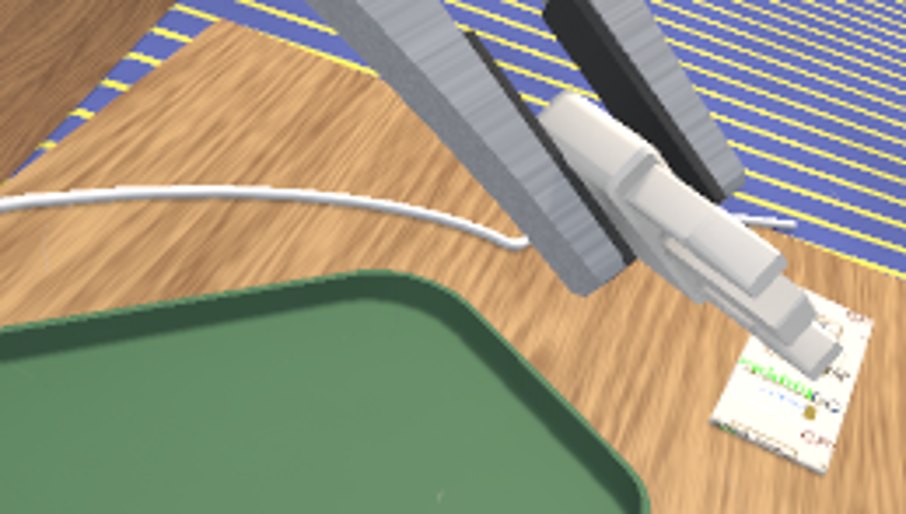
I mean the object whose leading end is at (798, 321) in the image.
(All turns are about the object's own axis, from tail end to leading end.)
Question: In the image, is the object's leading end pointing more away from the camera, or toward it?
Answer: toward

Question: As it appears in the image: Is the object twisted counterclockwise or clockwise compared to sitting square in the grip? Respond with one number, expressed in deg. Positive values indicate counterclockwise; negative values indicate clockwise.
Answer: 18
